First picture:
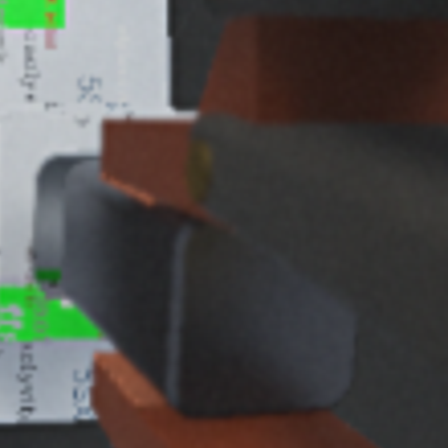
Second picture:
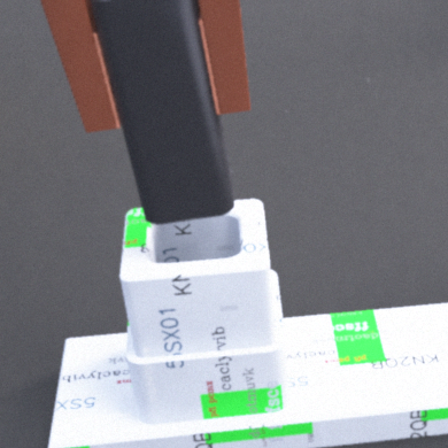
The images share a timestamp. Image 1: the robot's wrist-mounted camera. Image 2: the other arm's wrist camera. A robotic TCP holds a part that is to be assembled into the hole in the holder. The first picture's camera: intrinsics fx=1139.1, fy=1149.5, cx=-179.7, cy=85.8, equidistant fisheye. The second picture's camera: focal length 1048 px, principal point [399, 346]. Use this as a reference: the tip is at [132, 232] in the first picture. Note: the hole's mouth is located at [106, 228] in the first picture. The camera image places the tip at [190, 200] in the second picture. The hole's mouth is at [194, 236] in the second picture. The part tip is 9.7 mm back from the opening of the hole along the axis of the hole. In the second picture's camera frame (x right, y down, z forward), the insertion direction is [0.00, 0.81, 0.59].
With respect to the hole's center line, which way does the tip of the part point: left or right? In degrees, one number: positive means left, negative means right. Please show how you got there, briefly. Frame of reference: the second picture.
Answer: Tip at [190, 200]
30 mm back along its center line: [161, 70]
If it were straight, that would be at [172, 69]
The difference has a component of 11.0 px left
At about 5.01 px/mm, that's 11.0 / 5.01 = 2.2 mm
Its rear end leans asin(2.2 / 30) = 4° that way, so its tip points right
So: -4
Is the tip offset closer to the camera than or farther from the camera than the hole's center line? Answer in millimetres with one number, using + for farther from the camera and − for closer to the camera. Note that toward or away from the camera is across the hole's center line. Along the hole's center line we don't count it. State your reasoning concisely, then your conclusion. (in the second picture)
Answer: The second picture: tip at [190, 200], hole at [194, 236]
The first picture: tip at [132, 232], hole at [106, 228]
Let g be the gap along the axis, d the offset away from the second picture's camera, and s the offset to the right in the second picture
s ≈ 0.1 mm
In the second picture it looks 7.9 mm out along the axis: 0.87 g + 0.5 d = 7.9
In the first picture it looks 3.5 mm out along the axis: 0.27 g - 0.9 d - 0.36 s = 3.5
Solving: g = 9.7 mm, d = -1.0 mm
So: -1.0
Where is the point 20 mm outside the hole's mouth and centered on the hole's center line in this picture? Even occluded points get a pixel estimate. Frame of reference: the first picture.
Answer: [146, 241]
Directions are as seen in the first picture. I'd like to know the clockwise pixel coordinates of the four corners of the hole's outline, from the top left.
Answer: [36, 155], [175, 155], [172, 298], [34, 301]
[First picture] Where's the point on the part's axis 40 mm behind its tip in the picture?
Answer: [238, 297]
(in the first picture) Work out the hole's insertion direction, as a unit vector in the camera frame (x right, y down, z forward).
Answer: [-0.01, 0.04, 1.00]
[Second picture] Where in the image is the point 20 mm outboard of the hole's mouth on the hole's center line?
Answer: [184, 156]
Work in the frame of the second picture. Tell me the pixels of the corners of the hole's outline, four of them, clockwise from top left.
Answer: [150, 218], [238, 211], [241, 255], [148, 263]
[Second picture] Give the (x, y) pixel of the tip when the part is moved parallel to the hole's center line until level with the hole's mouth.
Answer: [195, 239]
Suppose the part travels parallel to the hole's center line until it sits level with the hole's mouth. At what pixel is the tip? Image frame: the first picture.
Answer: [113, 226]
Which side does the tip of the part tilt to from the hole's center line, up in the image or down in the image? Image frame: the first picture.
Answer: up
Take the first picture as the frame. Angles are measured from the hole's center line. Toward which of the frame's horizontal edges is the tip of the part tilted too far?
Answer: Toward the top edge
